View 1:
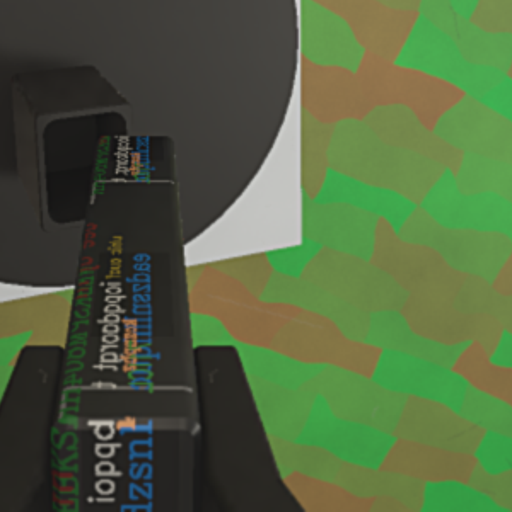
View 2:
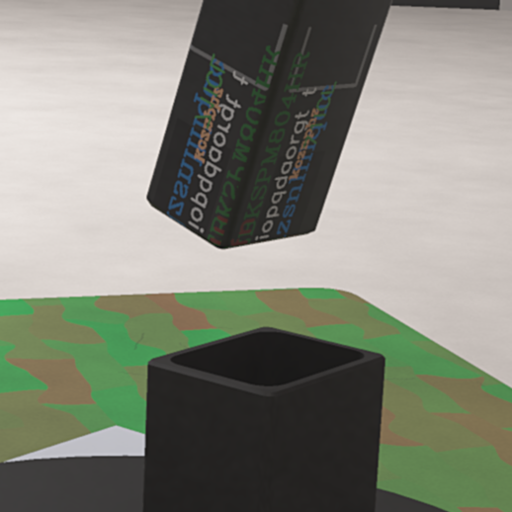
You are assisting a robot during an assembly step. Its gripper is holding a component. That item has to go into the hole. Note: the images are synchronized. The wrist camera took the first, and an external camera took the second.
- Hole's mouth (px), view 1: [87, 167]
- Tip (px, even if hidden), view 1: [135, 184]
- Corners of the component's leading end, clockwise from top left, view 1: [100, 138], [170, 138], [169, 228], [101, 228]
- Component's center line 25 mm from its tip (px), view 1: [133, 250]
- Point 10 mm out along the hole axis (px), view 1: [99, 186]
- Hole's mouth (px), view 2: [268, 357]
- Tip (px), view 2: [230, 219]
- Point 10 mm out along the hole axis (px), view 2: [272, 280]
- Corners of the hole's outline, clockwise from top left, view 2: [159, 359], [267, 328], [374, 354], [269, 389]
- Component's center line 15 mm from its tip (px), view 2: [264, 108]
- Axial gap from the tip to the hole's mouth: 17.3 mm
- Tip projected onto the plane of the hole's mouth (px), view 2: [224, 352]
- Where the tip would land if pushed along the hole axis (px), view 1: [111, 152]
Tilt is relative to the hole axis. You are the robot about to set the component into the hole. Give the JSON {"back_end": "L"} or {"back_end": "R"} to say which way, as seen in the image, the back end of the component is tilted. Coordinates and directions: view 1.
{"back_end": "L"}
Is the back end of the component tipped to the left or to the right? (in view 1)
left
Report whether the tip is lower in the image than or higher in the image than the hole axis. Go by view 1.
Higher
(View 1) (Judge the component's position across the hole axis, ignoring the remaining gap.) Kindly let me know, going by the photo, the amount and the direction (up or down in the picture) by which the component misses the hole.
Up, 2.8 mm
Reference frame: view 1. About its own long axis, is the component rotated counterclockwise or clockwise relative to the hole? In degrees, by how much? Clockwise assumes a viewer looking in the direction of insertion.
2° clockwise
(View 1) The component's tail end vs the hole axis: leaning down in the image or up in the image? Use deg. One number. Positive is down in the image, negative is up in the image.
1
